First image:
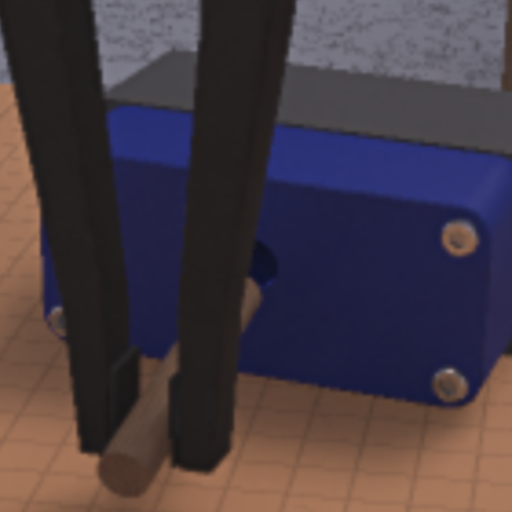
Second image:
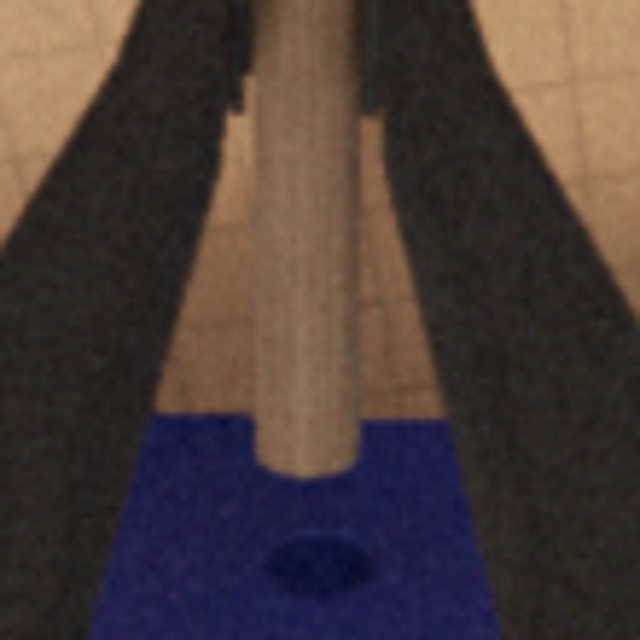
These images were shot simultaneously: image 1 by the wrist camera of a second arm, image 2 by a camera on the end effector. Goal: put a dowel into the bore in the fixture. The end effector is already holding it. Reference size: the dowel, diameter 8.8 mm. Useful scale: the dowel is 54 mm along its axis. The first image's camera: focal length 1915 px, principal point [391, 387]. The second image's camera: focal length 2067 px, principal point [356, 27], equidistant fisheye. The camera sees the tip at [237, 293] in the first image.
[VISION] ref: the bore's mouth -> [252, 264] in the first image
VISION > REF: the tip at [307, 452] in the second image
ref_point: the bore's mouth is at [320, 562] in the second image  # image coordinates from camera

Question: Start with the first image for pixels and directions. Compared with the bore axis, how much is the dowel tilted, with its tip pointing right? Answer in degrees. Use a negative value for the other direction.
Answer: -1

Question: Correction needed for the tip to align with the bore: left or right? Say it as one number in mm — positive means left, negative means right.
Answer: 1

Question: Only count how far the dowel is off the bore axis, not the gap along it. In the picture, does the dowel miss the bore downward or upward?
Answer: It misses downward in the picture.

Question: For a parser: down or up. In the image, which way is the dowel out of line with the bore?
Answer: down

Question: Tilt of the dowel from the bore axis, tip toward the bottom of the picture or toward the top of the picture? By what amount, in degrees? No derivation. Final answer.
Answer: up, 10°

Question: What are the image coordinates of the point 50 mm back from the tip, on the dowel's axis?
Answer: [131, 461]

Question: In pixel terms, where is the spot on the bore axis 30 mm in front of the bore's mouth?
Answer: [190, 326]

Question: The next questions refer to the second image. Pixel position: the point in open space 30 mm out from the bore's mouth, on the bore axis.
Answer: [327, 276]

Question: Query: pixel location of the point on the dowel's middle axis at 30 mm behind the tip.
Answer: [306, 118]

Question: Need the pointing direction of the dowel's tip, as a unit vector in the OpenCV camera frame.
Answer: [0.00, 0.97, 0.26]

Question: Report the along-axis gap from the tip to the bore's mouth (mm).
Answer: 11 mm

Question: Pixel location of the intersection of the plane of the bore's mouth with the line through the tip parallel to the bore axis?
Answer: [306, 554]

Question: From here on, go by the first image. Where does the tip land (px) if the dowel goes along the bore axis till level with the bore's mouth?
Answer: [259, 270]
